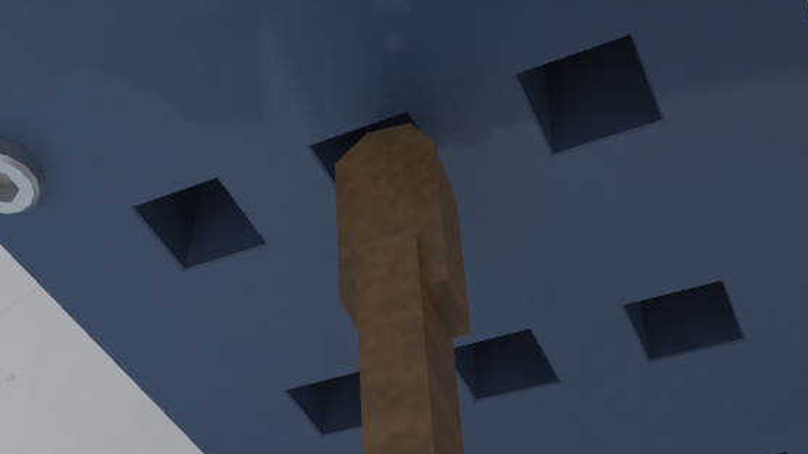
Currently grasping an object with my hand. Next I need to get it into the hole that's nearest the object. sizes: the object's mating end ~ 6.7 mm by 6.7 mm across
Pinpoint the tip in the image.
(394, 141)
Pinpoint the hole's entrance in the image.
(380, 167)
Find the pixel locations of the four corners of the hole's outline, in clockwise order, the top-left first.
(309, 147), (407, 113), (449, 187), (355, 217)
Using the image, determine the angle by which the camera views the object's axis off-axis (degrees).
49°
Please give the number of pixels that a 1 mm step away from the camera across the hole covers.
10.3
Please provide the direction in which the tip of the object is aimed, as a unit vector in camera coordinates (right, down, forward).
[0.00, -0.82, 0.57]
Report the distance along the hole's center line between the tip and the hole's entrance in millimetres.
1.2 mm
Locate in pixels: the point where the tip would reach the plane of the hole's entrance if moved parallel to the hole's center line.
(394, 130)
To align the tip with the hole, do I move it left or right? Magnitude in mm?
left, 0.9 mm
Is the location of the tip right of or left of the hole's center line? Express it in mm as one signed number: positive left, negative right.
-0.9
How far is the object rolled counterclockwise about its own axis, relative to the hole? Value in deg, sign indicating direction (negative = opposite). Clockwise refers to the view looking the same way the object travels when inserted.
-9
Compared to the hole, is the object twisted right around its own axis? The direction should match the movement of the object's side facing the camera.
yes
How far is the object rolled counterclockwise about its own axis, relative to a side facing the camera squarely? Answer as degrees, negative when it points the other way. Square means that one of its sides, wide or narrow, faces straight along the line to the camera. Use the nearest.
13
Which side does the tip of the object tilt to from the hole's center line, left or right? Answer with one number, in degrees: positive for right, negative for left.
-5
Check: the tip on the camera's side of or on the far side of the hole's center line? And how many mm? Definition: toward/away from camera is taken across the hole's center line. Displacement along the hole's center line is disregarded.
camera's side, 3.6 mm
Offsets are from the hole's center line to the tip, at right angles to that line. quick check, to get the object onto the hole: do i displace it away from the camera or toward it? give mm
away from the camera, 3.6 mm
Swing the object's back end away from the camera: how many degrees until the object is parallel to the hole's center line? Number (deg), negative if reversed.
-9
